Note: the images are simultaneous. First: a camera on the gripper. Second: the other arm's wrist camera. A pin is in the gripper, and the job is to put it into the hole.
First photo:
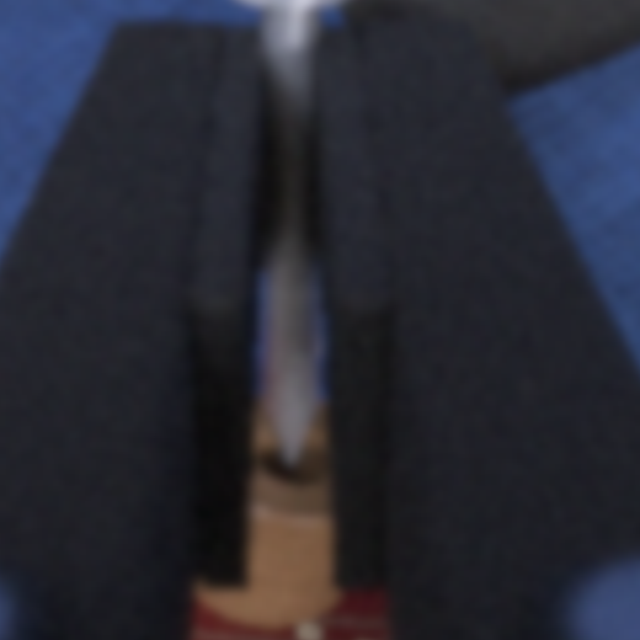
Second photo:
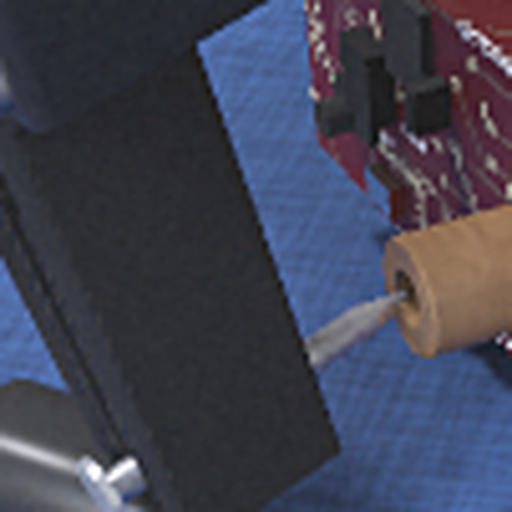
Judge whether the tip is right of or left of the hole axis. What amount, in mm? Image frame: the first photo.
0 mm
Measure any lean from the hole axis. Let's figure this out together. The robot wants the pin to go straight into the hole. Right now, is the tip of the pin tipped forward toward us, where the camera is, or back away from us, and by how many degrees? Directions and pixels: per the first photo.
Forward toward us, 11 degrees.
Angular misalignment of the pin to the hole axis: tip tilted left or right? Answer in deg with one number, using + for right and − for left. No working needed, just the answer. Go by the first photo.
+12
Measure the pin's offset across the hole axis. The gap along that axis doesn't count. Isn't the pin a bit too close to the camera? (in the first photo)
Yes
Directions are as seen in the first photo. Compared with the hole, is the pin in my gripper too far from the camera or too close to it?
It's too close to the camera.
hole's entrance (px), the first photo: (295, 453)
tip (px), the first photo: (291, 460)
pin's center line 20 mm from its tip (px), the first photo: (291, 213)
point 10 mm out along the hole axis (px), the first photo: (322, 359)
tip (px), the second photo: (406, 293)
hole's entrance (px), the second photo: (407, 299)
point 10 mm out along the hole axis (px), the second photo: (315, 326)
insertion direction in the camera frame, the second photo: [0.90, -0.29, 0.32]
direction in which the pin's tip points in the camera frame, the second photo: [0.78, -0.54, 0.30]
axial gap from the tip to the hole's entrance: 0 mm
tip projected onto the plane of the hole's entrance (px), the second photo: (408, 293)
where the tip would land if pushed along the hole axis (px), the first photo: (290, 462)
